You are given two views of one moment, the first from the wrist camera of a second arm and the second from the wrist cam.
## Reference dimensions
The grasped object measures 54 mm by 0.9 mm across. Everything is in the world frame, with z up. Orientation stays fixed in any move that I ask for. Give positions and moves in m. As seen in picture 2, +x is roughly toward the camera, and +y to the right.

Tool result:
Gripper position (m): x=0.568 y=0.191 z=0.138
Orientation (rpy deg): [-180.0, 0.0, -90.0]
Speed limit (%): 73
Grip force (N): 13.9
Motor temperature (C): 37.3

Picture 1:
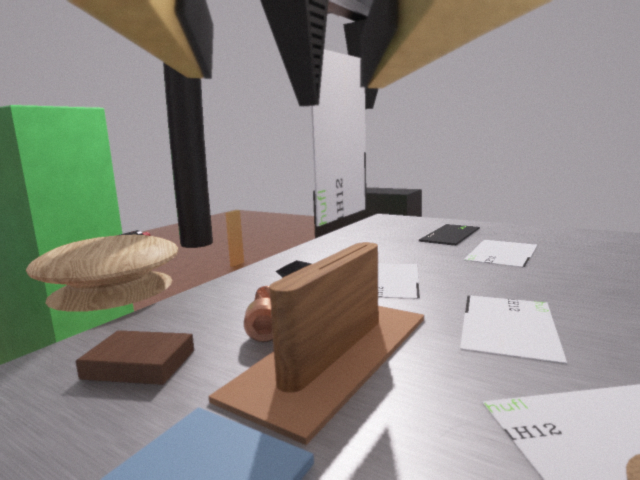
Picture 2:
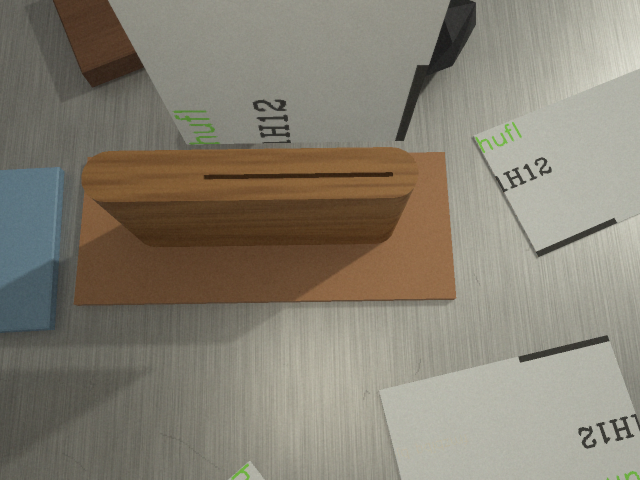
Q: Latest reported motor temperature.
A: 37.3 C

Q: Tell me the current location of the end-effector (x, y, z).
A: x=0.568 y=0.191 z=0.138
